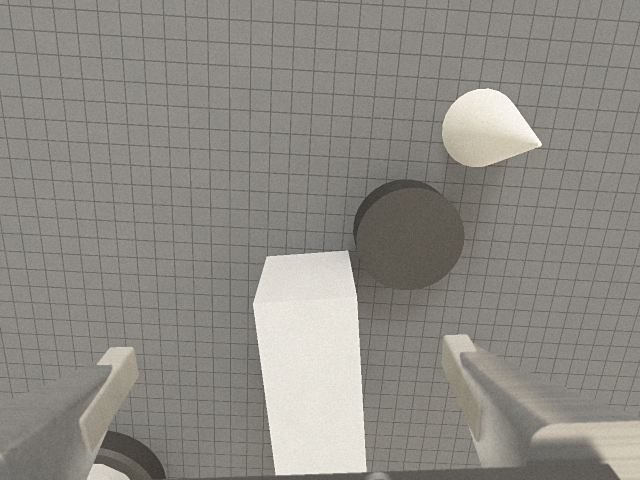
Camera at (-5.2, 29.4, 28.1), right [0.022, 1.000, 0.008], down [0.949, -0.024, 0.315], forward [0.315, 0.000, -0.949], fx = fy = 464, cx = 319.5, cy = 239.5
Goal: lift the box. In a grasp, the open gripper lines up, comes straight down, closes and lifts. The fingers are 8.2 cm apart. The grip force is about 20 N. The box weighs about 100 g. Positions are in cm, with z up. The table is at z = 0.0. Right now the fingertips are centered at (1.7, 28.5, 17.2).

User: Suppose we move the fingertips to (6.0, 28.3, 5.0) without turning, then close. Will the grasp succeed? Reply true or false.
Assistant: true

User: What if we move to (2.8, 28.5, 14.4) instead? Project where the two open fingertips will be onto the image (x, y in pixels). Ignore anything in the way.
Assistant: (173, 341) and (417, 333)
